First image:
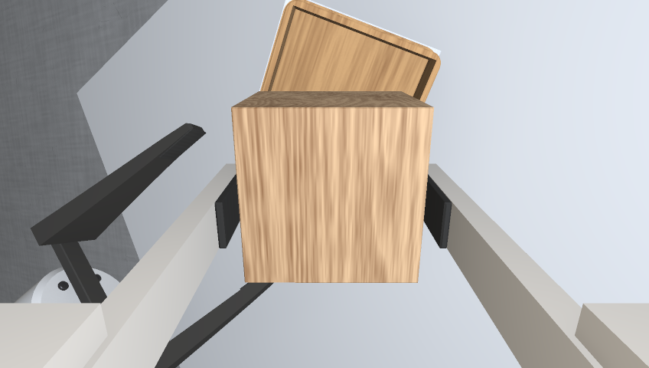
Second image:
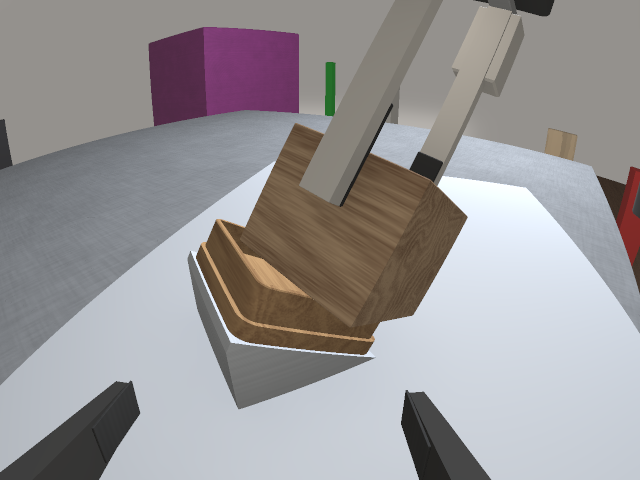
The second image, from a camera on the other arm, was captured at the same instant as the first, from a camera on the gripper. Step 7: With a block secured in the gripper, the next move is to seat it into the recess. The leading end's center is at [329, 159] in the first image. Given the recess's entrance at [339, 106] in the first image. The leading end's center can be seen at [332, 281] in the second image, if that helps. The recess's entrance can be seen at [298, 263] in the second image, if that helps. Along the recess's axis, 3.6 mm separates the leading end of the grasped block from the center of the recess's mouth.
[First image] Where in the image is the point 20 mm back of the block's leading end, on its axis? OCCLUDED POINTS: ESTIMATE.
[330, 174]
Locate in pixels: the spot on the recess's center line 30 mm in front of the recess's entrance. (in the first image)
[343, 119]
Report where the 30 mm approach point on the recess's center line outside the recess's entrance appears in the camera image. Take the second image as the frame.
[331, 198]
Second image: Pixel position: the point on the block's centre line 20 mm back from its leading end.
[357, 233]
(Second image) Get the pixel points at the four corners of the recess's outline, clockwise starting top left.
[220, 219], [317, 251], [383, 310], [264, 283]
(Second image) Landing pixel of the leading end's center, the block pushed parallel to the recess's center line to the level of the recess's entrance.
[327, 289]
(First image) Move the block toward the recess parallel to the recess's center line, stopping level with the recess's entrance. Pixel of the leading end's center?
[329, 157]
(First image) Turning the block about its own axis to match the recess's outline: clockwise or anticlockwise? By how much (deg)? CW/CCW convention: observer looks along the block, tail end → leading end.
19° clockwise
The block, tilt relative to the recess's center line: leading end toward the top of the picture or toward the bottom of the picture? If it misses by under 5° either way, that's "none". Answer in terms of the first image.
none
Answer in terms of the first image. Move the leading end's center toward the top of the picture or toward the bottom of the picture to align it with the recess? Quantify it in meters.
0.0200 m up
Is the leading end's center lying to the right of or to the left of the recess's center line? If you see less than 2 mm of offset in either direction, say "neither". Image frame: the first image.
left
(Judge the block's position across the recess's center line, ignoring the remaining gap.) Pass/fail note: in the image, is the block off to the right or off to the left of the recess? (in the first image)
Off to the left
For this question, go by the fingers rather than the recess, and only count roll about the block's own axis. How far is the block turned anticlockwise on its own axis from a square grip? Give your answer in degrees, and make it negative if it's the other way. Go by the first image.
0
